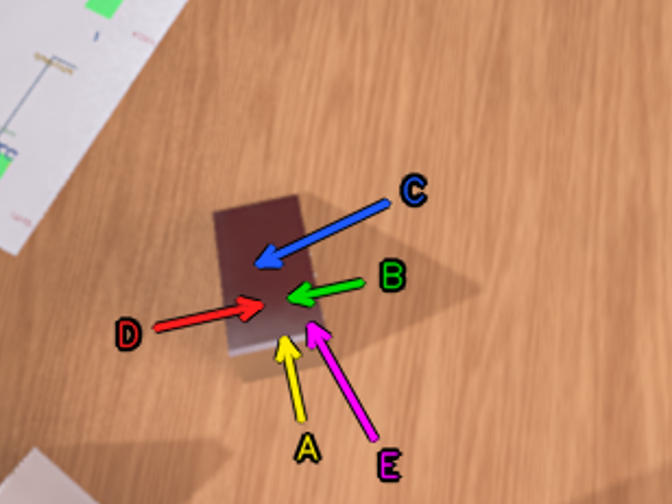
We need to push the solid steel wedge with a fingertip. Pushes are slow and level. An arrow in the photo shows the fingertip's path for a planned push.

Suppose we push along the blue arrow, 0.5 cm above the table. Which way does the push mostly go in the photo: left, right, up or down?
left

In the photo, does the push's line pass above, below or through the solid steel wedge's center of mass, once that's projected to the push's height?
Above it

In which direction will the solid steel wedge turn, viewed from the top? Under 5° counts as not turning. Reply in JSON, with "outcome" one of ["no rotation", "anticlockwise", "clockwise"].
{"outcome": "anticlockwise"}
